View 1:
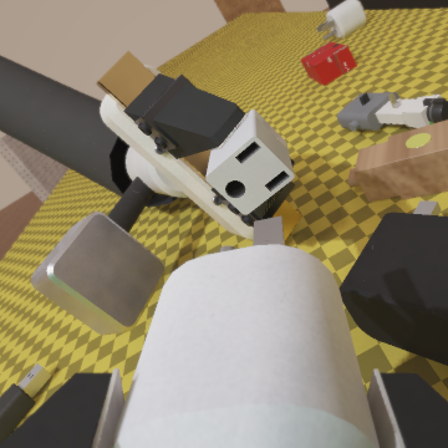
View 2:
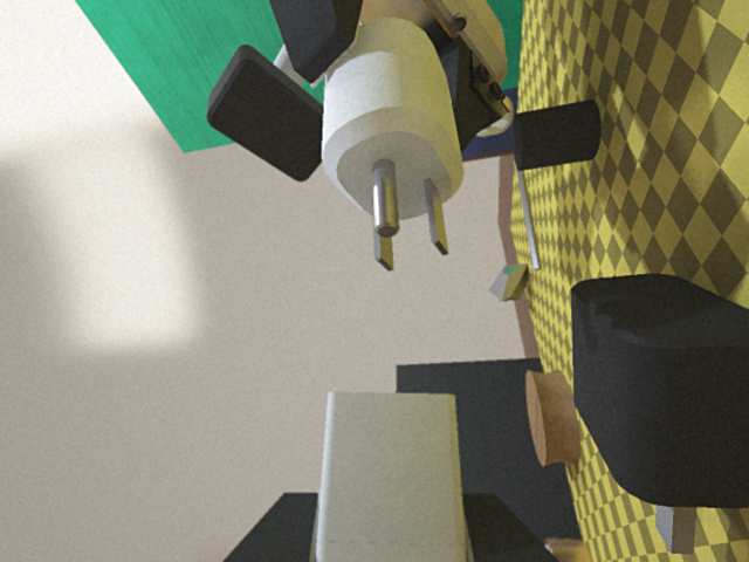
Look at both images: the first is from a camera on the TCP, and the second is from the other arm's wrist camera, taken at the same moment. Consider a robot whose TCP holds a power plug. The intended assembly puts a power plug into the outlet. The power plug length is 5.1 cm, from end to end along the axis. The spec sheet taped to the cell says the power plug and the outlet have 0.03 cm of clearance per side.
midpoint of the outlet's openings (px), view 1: (249, 177)
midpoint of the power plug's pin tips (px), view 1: (253, 248)
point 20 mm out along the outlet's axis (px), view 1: (250, 215)
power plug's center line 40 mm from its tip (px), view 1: (246, 420)
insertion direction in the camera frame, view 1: [0.02, -0.41, 0.91]
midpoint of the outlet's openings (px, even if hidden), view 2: (389, 405)
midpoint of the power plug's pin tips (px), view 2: (400, 246)
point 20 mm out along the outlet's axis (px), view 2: (390, 294)
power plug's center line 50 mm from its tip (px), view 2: (388, 82)
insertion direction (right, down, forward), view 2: [-0.02, 0.89, -0.46]
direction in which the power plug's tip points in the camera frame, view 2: [0.03, 0.89, -0.46]
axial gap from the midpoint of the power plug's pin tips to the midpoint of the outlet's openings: 30.0 mm
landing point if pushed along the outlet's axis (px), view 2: (402, 404)
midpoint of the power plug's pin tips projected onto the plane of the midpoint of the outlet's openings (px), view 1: (251, 184)
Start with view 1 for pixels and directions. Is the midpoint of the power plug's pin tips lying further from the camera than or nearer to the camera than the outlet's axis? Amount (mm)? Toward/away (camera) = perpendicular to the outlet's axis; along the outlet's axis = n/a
further, 2.2 mm
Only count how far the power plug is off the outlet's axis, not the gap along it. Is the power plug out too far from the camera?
Yes
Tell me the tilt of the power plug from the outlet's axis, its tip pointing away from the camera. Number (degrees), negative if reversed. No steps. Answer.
2.5
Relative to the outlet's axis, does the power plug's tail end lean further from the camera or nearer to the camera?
nearer
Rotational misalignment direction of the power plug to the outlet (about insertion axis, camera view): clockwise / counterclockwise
clockwise
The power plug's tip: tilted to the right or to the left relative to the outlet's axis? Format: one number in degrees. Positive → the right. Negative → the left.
1.9
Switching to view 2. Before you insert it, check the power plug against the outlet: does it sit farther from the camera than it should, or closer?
Closer
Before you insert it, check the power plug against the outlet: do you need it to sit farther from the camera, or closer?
Farther
